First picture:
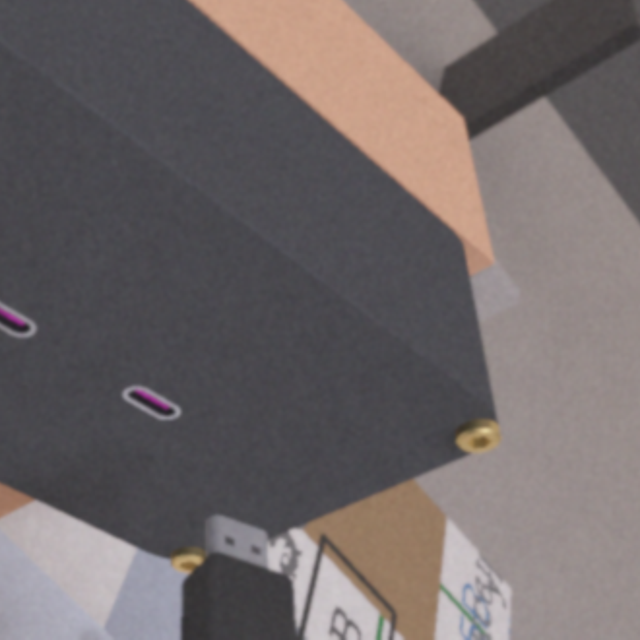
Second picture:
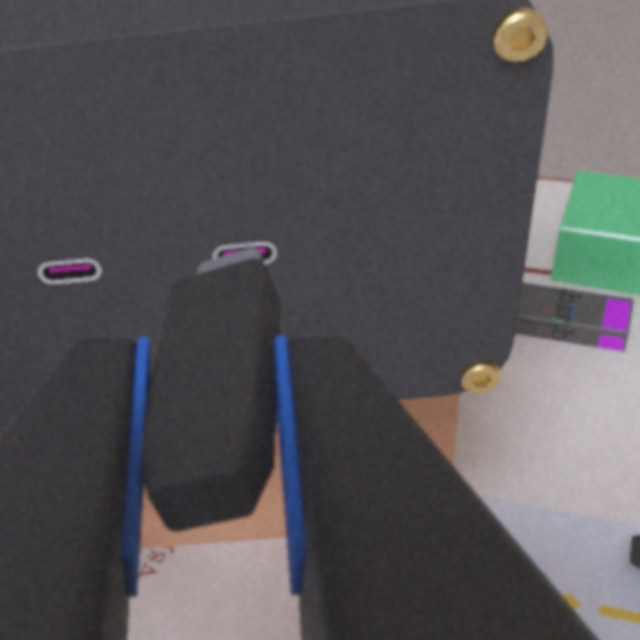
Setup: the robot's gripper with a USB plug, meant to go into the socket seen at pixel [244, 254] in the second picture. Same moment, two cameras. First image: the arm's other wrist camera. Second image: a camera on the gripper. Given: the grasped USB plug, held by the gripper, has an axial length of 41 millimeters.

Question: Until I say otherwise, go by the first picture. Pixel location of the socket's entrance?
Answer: [152, 403]
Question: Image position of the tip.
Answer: [236, 526]
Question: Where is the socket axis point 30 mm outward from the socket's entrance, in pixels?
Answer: [136, 601]
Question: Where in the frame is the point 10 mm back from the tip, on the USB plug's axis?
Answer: [238, 602]
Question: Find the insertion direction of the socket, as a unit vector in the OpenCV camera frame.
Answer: [0.01, -0.70, 0.71]
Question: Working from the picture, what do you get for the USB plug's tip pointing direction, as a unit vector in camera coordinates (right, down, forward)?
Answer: [-0.02, -0.61, 0.79]
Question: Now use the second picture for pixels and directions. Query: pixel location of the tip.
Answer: [230, 262]
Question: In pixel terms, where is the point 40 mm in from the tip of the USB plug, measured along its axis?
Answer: [202, 494]
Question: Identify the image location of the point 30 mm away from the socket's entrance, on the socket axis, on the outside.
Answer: [251, 388]
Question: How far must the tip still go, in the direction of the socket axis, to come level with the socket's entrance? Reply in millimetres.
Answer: 26.3 mm
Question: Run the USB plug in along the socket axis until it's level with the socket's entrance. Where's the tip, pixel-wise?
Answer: [226, 152]
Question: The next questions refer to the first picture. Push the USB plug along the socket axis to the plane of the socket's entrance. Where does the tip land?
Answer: [238, 350]
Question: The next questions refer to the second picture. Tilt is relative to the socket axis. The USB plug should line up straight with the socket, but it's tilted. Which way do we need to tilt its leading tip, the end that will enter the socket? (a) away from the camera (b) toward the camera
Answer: b
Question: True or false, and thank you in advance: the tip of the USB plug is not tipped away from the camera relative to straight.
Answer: False
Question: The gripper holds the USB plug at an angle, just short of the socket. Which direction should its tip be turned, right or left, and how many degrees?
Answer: Left, 5 degrees
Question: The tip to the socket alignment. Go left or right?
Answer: right
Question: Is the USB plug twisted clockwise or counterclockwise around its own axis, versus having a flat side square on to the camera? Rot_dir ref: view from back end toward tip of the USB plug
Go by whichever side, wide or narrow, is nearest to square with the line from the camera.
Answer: counterclockwise
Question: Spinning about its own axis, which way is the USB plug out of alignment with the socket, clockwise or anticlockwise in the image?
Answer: It's out anticlockwise.
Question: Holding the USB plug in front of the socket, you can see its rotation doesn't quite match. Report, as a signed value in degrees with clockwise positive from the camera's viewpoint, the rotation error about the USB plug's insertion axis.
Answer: -15 degrees
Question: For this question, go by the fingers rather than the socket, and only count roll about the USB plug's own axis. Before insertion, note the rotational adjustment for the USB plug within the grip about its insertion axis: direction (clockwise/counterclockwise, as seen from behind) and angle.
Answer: Clockwise, 21°
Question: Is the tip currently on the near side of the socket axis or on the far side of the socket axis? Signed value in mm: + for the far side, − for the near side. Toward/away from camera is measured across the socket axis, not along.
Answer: -18.4
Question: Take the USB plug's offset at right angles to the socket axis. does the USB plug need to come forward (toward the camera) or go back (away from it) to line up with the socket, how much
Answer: back, 18.4 mm
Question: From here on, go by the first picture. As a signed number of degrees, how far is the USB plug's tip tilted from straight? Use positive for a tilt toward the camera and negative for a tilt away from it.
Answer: -7°
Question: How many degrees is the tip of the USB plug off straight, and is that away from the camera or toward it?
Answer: 7°, away from the camera
